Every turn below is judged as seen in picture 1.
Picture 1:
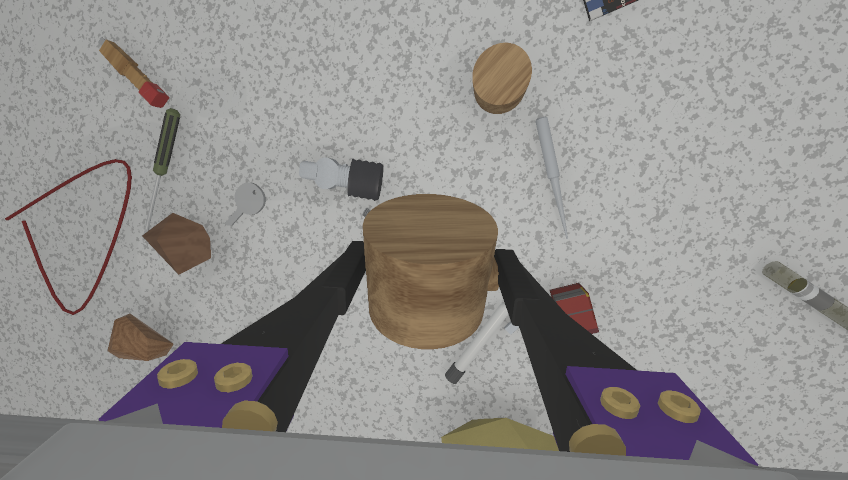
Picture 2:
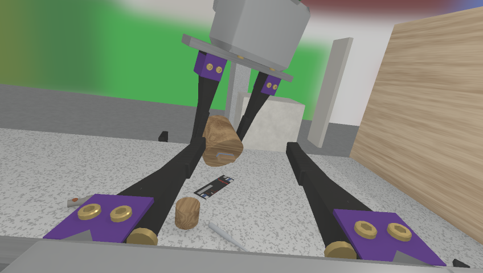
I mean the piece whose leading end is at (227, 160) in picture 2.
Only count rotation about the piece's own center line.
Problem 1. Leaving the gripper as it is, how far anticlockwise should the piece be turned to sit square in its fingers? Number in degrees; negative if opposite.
-8
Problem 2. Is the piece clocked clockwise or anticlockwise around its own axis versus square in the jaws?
anticlockwise
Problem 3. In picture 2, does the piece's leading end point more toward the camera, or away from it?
toward
